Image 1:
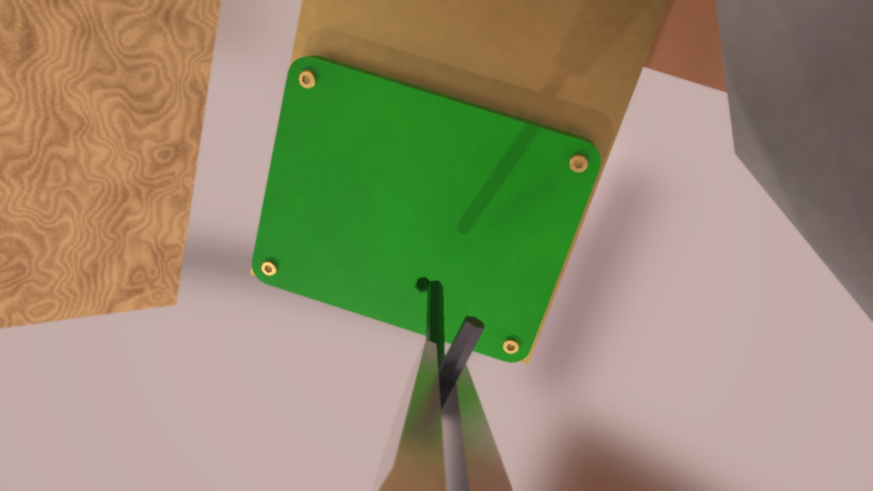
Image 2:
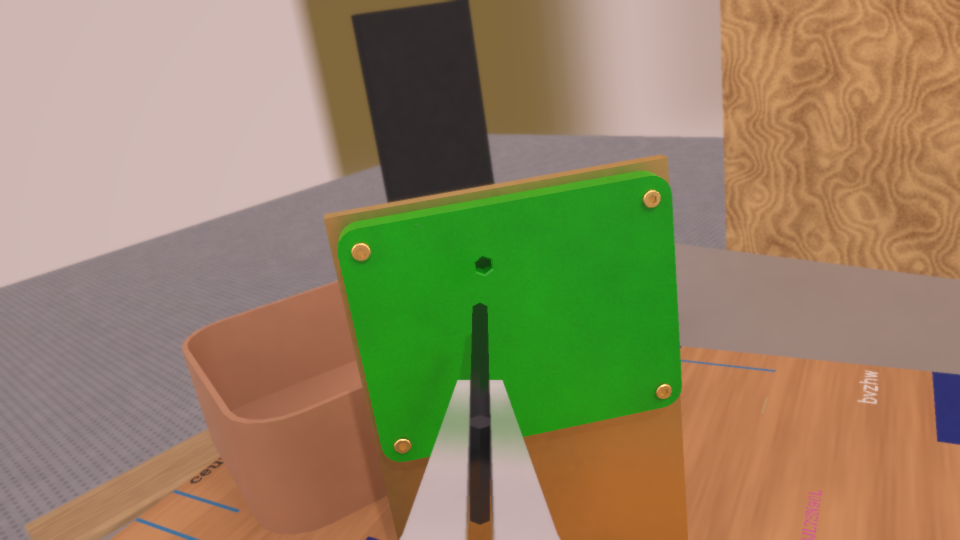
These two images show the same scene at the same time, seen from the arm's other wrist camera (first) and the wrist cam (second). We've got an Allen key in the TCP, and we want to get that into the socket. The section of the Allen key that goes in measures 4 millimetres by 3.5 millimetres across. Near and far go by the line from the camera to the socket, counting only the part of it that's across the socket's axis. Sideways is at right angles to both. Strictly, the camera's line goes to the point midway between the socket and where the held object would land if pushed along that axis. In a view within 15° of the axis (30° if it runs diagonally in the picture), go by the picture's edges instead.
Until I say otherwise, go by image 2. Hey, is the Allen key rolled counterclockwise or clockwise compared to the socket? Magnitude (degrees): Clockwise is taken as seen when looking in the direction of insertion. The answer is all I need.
clockwise, 8°
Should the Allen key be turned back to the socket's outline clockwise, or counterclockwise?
counterclockwise
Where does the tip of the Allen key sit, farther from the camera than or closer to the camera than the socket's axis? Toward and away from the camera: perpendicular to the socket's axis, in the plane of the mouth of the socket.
farther
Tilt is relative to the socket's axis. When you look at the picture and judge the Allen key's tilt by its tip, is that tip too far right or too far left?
The tip is too far right.
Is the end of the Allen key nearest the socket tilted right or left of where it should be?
right
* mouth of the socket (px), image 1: [423, 284]
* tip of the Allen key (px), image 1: [435, 286]
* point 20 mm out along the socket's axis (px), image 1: [410, 315]
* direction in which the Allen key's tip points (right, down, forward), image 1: [0.00, -0.36, 0.93]
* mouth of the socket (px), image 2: [483, 266]
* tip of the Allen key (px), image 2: [480, 309]
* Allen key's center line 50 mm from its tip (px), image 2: [480, 436]
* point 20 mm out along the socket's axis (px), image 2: [497, 295]
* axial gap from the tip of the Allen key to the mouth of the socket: 12.0 mm
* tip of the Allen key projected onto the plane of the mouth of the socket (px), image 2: [472, 291]
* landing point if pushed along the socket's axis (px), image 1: [441, 269]
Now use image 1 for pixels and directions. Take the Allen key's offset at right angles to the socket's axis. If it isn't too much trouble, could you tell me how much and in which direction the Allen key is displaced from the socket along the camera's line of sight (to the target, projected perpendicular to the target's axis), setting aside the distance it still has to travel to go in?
6.2 mm toward the camera
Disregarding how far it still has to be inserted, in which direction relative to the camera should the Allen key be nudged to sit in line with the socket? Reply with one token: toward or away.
away
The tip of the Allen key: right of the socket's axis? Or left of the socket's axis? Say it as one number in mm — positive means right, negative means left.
3.1
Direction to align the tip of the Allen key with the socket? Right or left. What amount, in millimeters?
left, 3.1 mm
